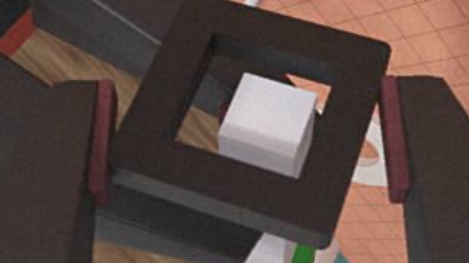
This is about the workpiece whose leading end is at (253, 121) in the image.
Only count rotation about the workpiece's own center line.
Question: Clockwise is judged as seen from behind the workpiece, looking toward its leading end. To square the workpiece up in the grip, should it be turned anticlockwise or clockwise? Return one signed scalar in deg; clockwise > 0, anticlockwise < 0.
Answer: -20
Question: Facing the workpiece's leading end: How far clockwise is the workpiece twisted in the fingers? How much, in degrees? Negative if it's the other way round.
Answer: -20
